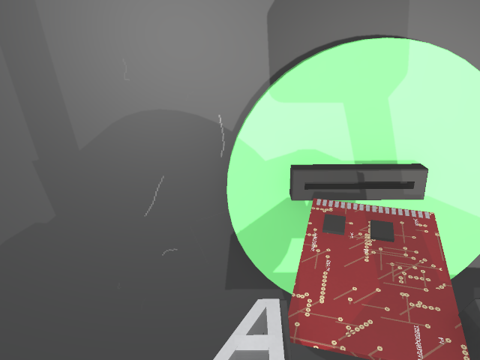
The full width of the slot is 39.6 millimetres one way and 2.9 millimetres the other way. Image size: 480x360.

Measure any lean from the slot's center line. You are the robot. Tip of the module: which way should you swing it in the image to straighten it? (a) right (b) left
b
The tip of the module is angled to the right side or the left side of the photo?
It is angled to the right side.
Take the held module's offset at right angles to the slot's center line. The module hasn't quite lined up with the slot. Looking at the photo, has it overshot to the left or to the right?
It has overshot to the right.
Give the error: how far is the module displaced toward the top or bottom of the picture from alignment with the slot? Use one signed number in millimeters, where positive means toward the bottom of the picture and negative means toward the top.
+3.1 mm
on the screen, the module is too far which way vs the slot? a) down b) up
a
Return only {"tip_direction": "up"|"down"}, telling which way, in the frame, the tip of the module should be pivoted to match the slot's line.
{"tip_direction": "down"}
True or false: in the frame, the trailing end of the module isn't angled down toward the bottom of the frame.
False
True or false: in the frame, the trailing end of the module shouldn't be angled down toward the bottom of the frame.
True
